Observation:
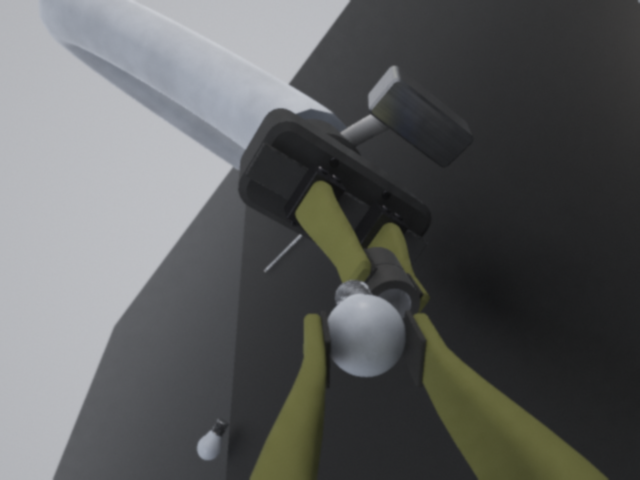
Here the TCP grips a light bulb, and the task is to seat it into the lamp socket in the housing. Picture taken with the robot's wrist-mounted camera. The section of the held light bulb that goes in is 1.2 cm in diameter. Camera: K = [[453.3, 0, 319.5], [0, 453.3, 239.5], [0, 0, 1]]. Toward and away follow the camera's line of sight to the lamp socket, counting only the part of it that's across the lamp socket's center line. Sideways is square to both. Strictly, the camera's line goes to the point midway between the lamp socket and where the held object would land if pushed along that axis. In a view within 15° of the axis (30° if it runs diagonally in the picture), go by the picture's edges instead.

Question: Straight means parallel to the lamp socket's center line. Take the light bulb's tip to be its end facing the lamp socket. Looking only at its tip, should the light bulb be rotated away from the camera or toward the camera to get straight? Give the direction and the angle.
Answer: Toward the camera, 4°
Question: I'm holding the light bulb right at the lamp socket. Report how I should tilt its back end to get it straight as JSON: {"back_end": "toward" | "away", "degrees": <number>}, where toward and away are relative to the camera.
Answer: {"back_end": "away", "degrees": 4}
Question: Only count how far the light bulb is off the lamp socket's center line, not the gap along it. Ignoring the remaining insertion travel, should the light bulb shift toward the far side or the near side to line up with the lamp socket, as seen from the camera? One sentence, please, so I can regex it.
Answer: It should shift toward the far side.
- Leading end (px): [353, 296]
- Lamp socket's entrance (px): [392, 305]
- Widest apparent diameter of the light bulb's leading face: 36 px
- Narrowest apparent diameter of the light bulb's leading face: 33 px
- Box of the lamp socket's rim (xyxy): [374, 288, 411, 321]
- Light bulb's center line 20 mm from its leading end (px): [362, 325]
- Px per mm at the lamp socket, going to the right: 3.0
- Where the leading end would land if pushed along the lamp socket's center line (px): [351, 291]
